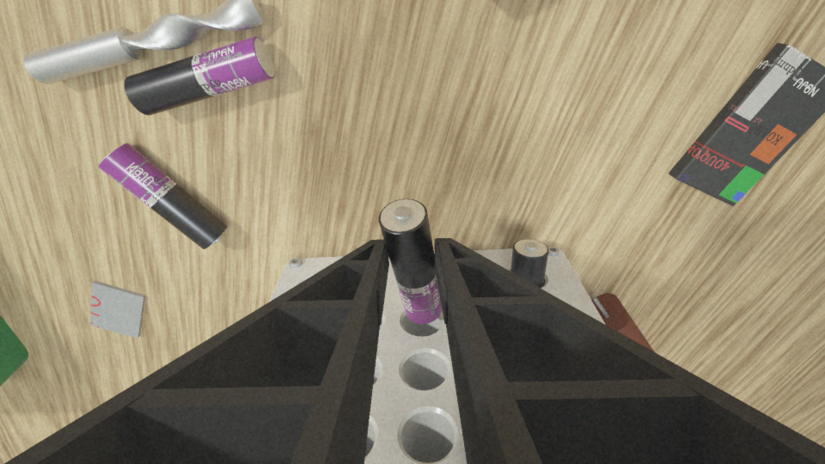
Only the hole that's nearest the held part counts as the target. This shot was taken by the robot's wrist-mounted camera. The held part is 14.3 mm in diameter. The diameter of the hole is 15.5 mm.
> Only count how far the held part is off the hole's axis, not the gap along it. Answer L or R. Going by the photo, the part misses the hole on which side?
R
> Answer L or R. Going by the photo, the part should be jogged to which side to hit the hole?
L
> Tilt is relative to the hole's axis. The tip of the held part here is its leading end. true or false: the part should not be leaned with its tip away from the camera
true
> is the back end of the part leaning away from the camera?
no
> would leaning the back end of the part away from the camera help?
yes
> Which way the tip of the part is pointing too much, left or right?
It points too much to the right.
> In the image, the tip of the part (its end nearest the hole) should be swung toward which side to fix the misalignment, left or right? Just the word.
left
